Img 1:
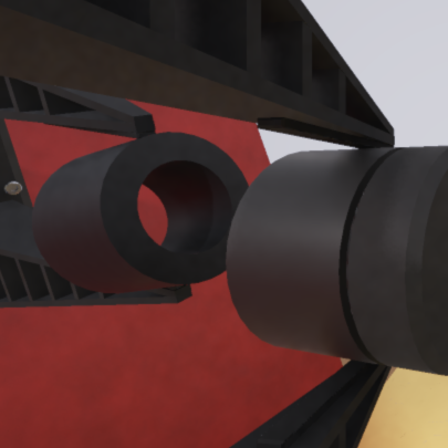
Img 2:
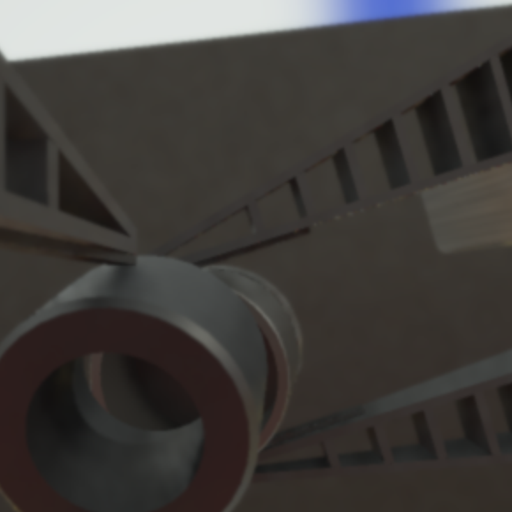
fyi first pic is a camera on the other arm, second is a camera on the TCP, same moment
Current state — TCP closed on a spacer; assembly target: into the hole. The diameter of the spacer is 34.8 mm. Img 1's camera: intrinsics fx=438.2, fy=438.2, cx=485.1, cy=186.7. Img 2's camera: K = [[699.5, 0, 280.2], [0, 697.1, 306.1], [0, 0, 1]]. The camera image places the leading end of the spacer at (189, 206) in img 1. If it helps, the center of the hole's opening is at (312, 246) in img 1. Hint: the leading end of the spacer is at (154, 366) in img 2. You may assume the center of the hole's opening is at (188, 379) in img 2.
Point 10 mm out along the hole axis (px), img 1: (276, 244)
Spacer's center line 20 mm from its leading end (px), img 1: (132, 219)
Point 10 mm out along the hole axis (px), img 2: (175, 391)
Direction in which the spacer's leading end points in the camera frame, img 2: [0.03, -0.28, 0.96]
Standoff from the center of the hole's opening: 31.1 mm
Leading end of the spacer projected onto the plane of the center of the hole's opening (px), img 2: (197, 333)
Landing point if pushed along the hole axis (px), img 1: (294, 209)

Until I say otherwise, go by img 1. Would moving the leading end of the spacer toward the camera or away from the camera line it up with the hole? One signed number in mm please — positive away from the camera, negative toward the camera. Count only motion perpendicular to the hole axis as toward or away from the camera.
5.8

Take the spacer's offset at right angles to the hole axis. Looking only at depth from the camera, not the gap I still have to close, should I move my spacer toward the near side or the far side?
Toward the far side.

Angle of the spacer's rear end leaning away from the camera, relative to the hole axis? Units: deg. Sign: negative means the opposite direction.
0

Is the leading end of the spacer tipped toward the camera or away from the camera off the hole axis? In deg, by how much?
0°

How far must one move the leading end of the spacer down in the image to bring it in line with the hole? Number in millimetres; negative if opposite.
7.5

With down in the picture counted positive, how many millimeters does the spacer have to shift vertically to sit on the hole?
7.5 mm

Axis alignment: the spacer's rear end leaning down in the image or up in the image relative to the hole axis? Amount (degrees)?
Down, 10°

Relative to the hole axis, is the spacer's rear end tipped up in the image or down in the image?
Down
